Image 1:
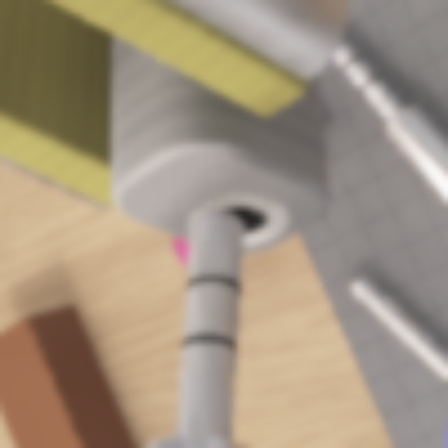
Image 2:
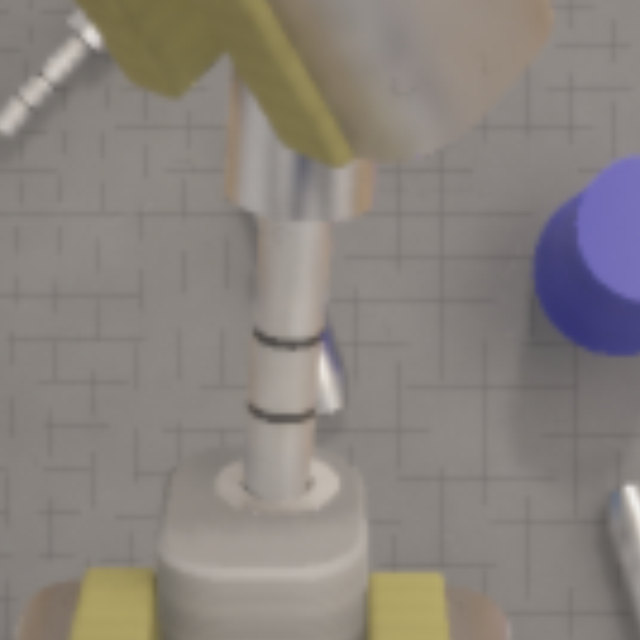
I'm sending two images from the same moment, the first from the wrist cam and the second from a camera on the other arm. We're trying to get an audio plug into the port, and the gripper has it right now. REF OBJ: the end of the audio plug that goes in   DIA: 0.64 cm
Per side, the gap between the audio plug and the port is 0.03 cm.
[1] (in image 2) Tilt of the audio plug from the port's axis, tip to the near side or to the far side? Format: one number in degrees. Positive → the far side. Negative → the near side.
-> 4
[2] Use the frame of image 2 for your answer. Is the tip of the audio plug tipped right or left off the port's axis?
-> Left
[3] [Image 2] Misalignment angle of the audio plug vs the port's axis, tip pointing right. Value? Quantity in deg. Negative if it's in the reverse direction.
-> -4
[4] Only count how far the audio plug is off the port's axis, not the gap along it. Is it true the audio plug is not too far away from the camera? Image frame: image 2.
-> Yes
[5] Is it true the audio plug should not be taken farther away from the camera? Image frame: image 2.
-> No
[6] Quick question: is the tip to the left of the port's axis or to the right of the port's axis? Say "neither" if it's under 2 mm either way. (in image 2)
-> neither
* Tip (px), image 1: (218,219)
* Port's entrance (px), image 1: (239,220)
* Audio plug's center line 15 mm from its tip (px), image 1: (210,333)
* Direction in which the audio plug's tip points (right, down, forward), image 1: [0.04, -0.88, 0.47]
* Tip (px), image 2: (274,489)
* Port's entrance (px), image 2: (277,482)
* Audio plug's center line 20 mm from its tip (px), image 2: (290,298)
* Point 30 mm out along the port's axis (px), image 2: (277,184)
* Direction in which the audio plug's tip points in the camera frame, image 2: [-0.08, 0.89, 0.44]
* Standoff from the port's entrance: 1 mm
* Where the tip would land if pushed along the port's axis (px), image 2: (274,500)
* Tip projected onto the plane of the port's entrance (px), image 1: (218,211)
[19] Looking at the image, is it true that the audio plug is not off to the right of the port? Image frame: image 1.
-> Yes
